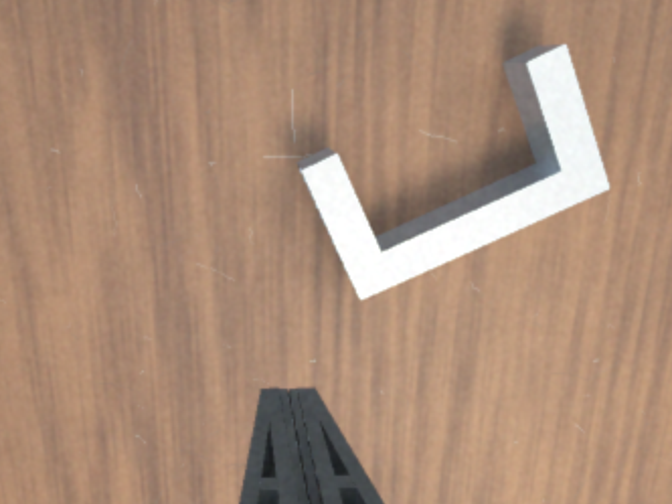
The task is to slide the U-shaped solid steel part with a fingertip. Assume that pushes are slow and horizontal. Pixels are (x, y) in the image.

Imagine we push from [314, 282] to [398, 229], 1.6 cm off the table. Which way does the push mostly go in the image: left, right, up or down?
right

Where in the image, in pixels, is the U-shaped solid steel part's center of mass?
[454, 194]

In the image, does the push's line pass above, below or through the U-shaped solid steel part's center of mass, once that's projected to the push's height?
Through it

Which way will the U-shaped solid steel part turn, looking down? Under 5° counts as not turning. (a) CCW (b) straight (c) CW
b
